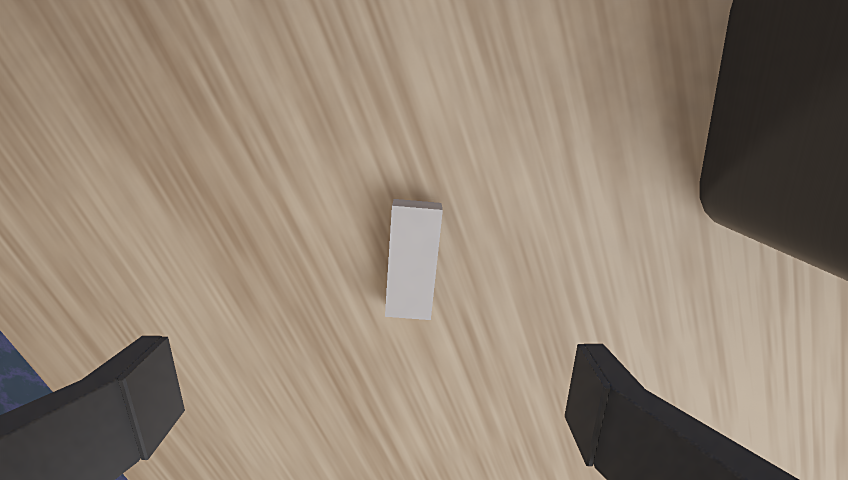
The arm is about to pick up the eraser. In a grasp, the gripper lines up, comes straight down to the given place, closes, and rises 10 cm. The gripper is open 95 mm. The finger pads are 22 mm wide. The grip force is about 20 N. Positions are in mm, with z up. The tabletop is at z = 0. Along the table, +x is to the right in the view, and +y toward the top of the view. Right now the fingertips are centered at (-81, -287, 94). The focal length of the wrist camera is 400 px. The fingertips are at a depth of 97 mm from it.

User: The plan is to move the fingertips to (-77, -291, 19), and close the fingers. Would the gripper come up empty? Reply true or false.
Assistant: true

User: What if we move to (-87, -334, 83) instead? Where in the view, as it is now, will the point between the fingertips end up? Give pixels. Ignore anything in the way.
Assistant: (363, 479)

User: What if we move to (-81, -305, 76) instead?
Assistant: (384, 386)

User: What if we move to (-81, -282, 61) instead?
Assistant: (386, 292)

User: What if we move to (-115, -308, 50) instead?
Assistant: (296, 343)
